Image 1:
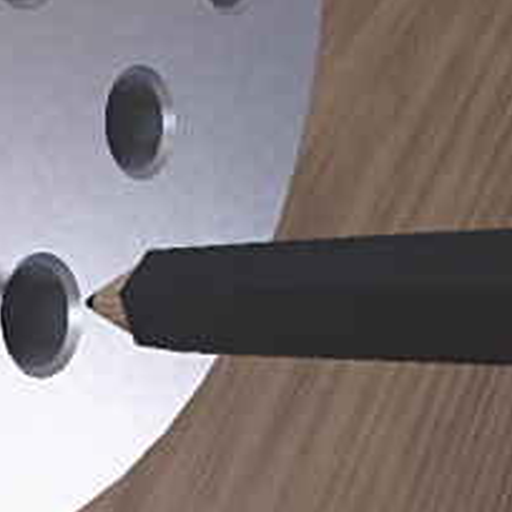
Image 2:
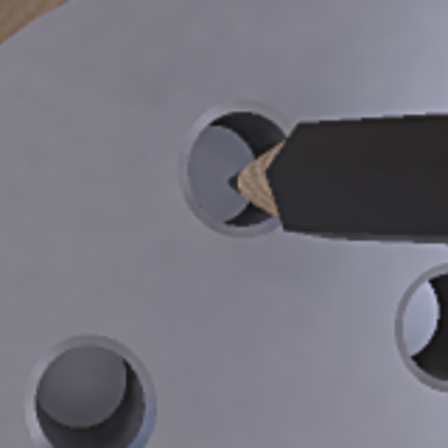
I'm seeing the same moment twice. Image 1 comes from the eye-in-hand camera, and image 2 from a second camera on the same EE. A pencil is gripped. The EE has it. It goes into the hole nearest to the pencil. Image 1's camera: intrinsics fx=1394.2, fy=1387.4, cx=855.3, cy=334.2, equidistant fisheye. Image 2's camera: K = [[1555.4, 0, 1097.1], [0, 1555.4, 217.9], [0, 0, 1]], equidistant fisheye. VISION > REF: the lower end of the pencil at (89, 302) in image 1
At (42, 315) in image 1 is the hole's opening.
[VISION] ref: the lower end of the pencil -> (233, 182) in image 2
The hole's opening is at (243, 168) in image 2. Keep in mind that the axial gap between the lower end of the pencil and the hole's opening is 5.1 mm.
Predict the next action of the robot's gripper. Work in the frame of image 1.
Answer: Swing the pencil's tail end 20° away from the camera, pivoting on its leading end. Shift the pencil 1.4 mm down in the image and 1.8 mm towards the camera. Then push it straight in.
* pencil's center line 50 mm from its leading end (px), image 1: (396, 299)
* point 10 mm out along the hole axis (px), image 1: (112, 316)
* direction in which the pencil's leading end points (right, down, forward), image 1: [-0.87, -0.01, 0.50]
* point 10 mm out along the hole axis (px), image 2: (259, 165)
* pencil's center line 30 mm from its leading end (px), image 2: (410, 180)
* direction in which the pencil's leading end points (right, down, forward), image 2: [-0.87, -0.01, 0.50]
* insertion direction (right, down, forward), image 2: [-0.64, 0.00, 0.77]
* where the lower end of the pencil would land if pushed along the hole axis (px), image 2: (225, 183)
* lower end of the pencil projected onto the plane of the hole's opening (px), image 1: (54, 302)

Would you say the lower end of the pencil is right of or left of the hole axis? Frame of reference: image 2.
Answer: left

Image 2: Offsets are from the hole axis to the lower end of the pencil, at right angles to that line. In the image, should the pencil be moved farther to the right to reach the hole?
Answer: Yes
